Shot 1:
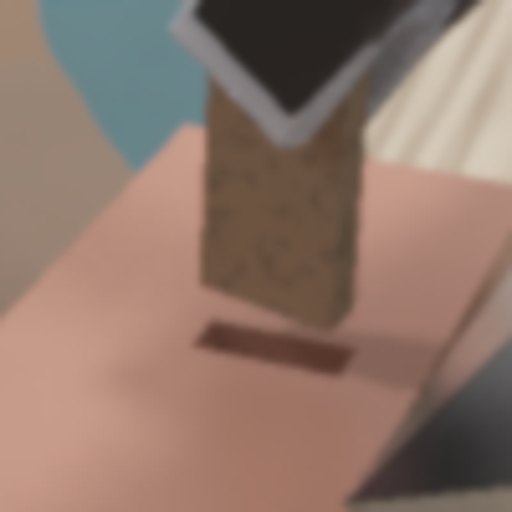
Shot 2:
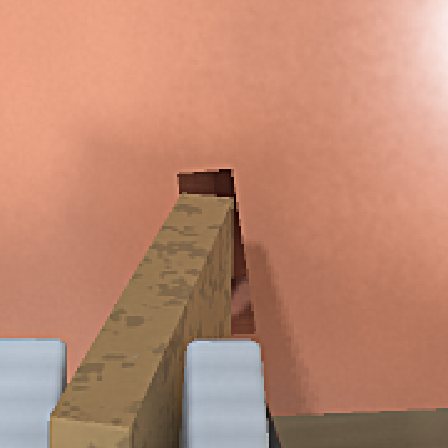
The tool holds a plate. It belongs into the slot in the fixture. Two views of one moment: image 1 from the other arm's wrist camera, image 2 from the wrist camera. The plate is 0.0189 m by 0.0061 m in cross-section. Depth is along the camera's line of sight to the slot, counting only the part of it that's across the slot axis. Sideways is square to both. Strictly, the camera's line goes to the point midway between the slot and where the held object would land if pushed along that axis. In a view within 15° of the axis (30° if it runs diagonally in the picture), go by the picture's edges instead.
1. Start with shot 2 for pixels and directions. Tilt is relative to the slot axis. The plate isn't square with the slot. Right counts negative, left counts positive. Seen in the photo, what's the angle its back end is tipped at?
-2°

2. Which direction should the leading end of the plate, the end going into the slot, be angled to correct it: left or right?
right

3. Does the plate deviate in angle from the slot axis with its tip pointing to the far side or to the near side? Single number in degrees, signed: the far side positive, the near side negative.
-2

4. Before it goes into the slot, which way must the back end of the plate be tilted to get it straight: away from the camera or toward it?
The back end must be tilted 2° toward the camera.

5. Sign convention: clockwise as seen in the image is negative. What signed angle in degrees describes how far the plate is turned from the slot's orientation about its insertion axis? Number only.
-10

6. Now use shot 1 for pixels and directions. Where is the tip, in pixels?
[275, 299]

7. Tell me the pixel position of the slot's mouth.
[274, 347]

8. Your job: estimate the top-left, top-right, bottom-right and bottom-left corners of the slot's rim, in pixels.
[211, 318], [357, 349], [339, 378], [190, 346]

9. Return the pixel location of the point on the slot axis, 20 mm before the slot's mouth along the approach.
[274, 207]

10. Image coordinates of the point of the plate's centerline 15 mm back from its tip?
[281, 193]

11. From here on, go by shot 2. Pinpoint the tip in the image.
[206, 275]

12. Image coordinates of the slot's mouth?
[216, 252]

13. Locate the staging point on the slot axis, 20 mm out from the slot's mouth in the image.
[179, 322]

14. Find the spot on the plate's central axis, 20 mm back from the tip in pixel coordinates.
[168, 364]

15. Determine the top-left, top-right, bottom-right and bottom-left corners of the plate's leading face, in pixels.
[182, 192], [233, 197], [230, 359], [179, 352]

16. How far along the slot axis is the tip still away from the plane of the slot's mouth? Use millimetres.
7.0 mm

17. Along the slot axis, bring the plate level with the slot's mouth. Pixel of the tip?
[217, 253]

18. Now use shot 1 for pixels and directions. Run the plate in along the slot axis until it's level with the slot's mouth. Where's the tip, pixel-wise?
[275, 347]

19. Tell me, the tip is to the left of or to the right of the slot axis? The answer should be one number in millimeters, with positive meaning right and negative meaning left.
0.2

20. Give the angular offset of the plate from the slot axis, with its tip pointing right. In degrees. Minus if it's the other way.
-3

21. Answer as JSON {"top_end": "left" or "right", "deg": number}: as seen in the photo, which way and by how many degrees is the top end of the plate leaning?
{"top_end": "right", "deg": 3}
